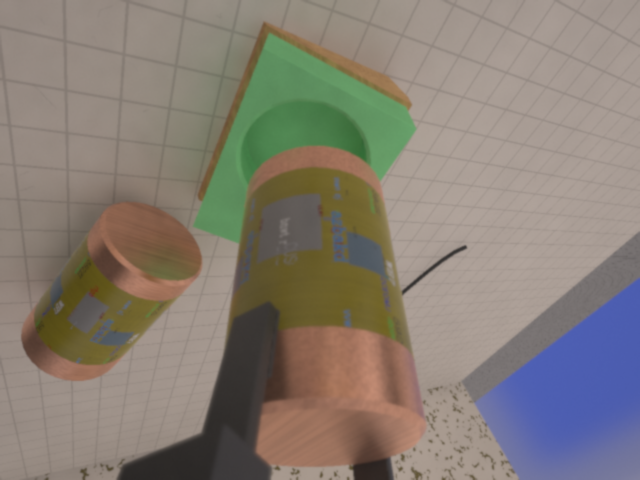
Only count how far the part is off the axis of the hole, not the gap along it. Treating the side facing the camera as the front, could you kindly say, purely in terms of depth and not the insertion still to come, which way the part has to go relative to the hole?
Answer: Toward the front

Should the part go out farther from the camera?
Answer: No

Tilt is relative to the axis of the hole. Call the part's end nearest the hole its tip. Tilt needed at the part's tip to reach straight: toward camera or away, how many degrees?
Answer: Away, 10°

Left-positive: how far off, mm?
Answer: -6 mm

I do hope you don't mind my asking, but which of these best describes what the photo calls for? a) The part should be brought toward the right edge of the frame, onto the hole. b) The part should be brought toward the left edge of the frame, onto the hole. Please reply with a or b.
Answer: b
